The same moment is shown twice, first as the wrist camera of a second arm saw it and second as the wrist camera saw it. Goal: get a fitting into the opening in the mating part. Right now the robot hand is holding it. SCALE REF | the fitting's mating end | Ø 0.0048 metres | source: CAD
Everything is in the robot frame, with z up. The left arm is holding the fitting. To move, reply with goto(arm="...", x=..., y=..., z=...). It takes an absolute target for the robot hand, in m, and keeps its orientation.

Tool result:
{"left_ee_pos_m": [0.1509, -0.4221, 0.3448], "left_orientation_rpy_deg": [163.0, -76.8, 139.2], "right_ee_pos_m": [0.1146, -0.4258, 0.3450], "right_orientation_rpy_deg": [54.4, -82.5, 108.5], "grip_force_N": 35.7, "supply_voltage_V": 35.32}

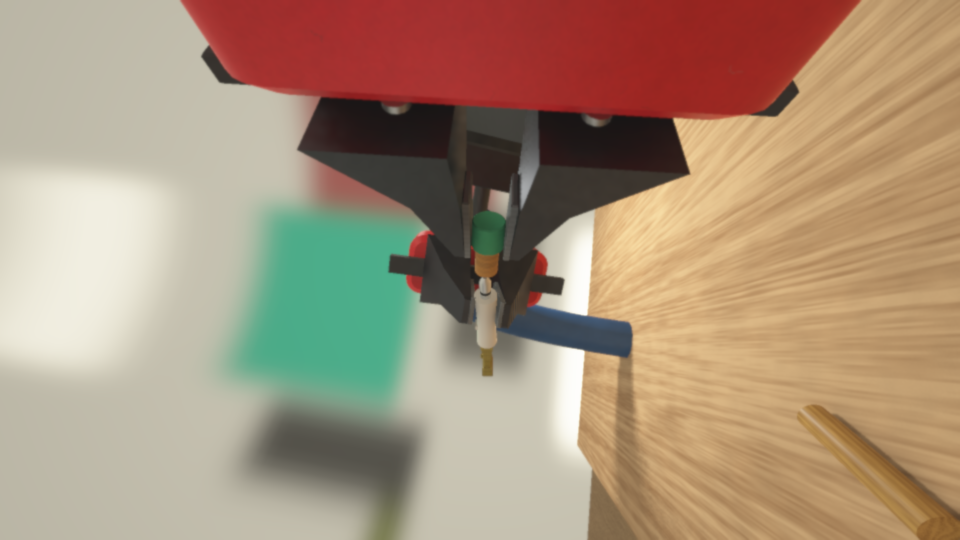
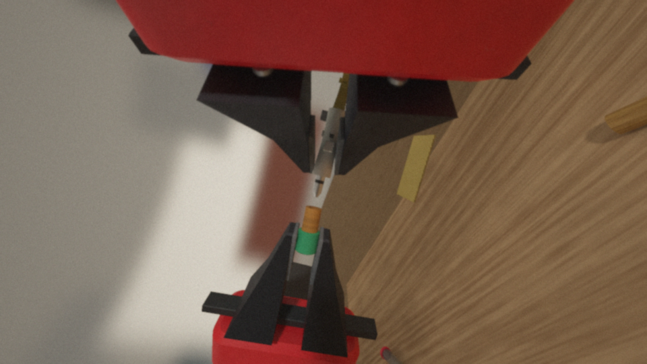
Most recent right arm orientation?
[54.4, -82.5, 108.5]
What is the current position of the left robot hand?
[0.1509, -0.4221, 0.3448]
